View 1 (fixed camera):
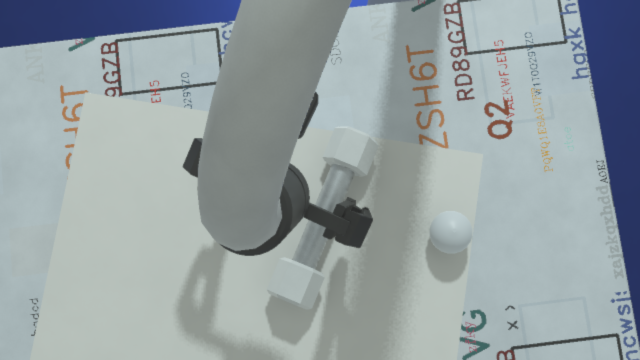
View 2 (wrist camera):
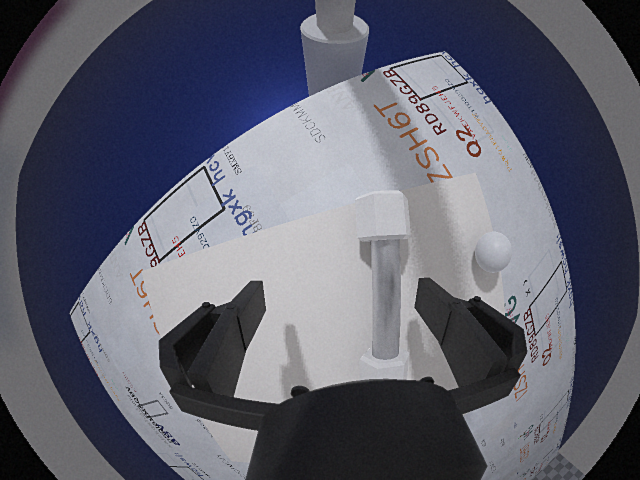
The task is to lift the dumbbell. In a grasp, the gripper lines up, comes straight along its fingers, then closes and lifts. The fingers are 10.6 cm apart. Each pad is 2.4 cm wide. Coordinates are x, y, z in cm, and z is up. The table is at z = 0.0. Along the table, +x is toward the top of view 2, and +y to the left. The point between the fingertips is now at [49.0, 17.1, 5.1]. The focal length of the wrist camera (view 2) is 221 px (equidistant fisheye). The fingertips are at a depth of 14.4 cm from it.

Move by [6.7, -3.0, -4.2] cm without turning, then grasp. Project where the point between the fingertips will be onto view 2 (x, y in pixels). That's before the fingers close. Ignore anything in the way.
[373, 208]

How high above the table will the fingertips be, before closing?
0.9 cm

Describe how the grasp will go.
It swings in the fingers, since they grip too far from its center of mass.
